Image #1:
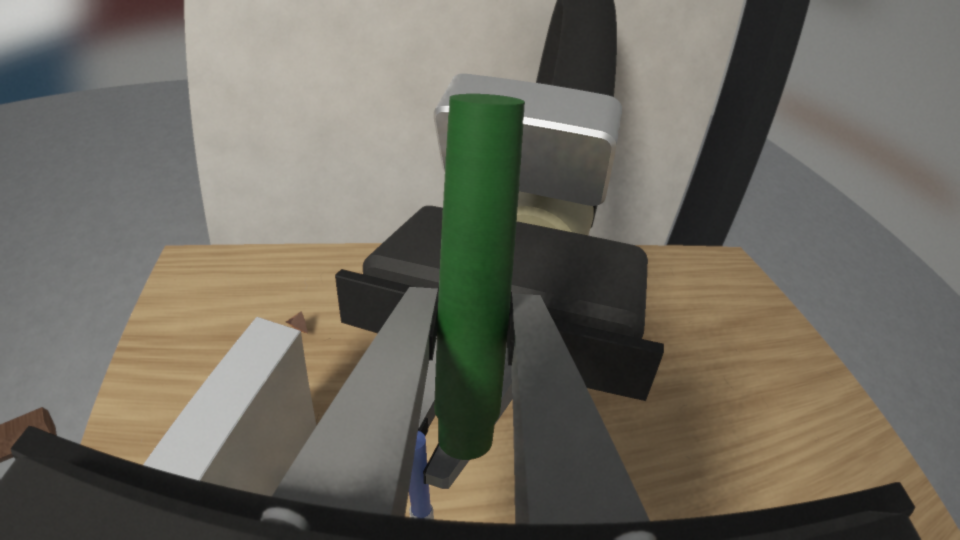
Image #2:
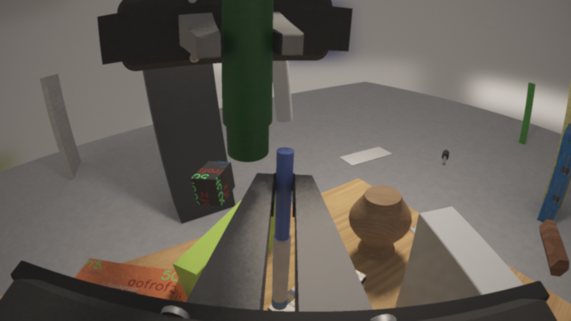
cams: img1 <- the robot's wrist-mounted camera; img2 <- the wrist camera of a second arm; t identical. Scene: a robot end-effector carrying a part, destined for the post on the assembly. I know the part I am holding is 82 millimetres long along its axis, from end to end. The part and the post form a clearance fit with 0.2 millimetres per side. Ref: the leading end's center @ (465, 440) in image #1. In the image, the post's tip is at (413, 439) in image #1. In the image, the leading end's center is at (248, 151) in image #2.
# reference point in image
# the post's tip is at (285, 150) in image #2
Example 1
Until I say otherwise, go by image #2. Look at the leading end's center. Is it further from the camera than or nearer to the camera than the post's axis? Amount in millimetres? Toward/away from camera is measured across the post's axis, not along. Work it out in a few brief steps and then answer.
Image #2: leading end at (248, 151), post at (285, 150)
Image #1: leading end at (465, 440), post at (413, 439)
Let g be the gap along the axis, d the offset away from image #2's camera, and s the offset to the right in image #2
s ≈ -12.7 mm
In image #2 it looks -0.9 mm out along the axis: 0.92 g + 0.39 d + 0.03 s = -0.9
In image #1 it looks -1.3 mm out along the axis: 0.59 g - 0.73 d + 0.33 s = -1.3
Solving: g = 0.8 mm, d = -3.3 mm
Answer: 3.3 mm nearer
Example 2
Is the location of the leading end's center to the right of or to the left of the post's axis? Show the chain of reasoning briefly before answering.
Leading end at (248, 151), post at (285, 150)
Gap along the axis ≈ 0.8 mm
Pushed straight on, it lands at (248, 154)
Its miss has a component of 37.3 px to the left
Scale that way ≈ 2.94 px/mm
Offset = 37.3 / 2.94 = 12.7 mm
Answer: Left
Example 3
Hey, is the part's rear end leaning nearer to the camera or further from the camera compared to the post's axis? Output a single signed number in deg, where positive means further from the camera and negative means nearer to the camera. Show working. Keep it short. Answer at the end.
If it were straight, the part would be seen about 66° from end-on
It's seen about 61° from end-on
Its rear end leans 66 - 61 = 5° nearer to the camera, so its leading end points further from the camera
Answer: -5
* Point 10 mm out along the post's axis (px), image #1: (411, 415)
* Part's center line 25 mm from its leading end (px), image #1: (470, 364)
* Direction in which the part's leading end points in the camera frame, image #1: [-0.06, 0.88, 0.47]
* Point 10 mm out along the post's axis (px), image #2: (286, 123)
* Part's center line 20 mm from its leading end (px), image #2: (247, 94)
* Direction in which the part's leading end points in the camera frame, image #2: [-0.04, 0.86, 0.51]
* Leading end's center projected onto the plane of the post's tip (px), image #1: (465, 442)
